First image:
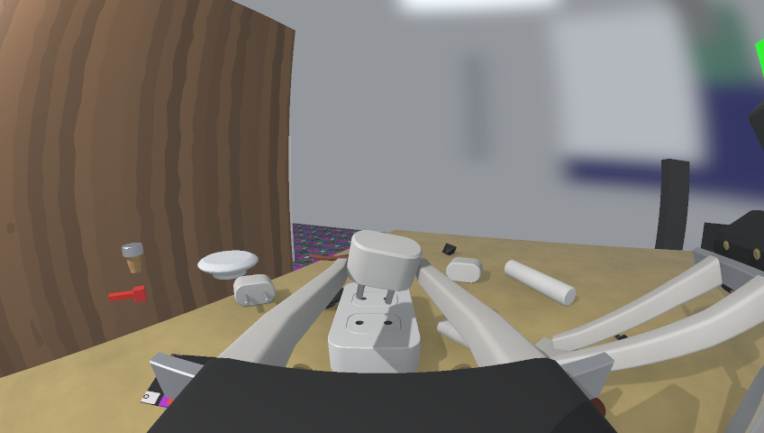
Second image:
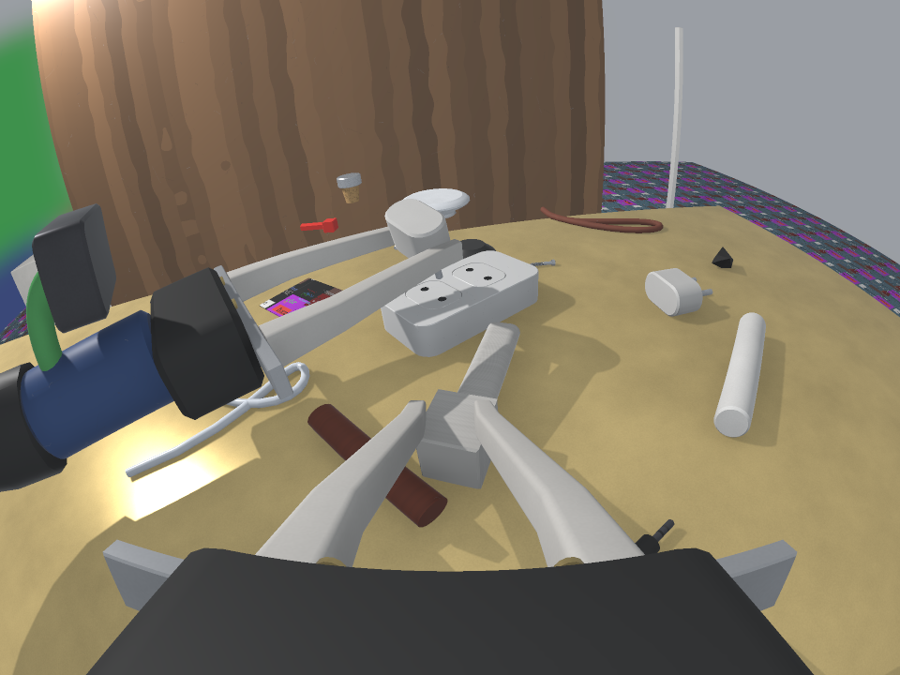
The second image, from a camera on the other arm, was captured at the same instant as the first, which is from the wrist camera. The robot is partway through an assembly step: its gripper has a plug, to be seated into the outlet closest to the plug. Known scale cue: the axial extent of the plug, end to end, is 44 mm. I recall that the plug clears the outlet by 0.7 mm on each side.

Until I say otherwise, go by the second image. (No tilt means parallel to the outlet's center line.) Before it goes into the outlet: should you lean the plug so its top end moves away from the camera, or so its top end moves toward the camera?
away
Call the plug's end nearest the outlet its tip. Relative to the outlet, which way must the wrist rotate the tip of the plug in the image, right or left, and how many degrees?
Left, 7 degrees
